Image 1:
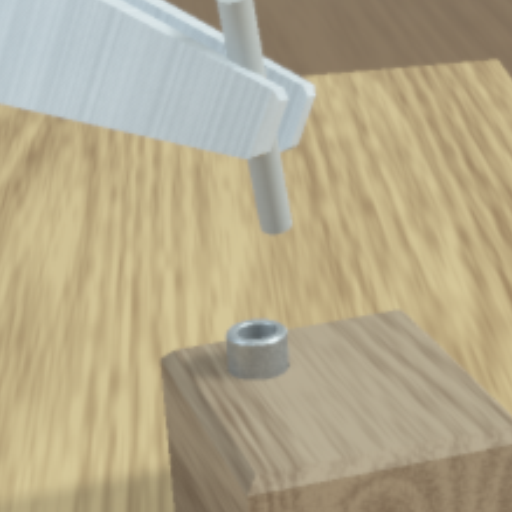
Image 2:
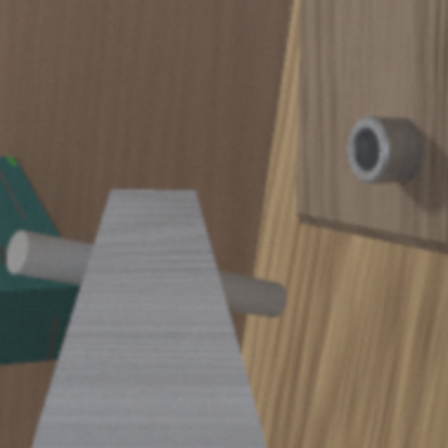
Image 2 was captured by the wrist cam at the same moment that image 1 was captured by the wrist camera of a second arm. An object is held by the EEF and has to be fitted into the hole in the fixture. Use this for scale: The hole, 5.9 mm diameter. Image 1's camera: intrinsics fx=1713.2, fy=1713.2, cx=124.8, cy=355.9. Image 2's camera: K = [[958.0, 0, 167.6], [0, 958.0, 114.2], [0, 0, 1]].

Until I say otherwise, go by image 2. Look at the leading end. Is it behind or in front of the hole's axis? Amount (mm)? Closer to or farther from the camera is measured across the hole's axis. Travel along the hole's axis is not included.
13.4 mm behind

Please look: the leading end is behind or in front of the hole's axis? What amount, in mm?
13.4 mm behind

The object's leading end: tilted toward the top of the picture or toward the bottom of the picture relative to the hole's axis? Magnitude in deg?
12° down

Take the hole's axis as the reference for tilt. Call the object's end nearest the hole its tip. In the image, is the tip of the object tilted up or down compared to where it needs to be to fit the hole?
down

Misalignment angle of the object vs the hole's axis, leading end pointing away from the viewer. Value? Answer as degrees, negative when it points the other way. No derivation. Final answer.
12

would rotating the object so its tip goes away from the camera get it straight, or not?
no

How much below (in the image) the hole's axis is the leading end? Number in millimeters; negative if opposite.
20.2

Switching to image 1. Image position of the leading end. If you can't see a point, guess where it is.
[276, 225]

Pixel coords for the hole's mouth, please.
[256, 330]

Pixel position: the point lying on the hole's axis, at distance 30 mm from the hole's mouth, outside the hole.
[242, 135]

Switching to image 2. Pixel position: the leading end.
[274, 300]

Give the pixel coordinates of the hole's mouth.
[365, 150]

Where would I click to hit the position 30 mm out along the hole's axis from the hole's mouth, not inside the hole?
[163, 149]

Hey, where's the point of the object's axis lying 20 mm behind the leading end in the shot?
[161, 278]

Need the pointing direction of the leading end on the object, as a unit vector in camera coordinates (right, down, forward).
[0.80, 0.24, 0.55]

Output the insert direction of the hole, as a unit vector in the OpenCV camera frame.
[0.91, 0.02, 0.41]

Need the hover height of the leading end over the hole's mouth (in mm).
7.5

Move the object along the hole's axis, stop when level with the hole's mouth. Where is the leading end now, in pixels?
[319, 296]

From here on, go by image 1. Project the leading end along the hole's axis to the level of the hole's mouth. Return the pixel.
[278, 269]
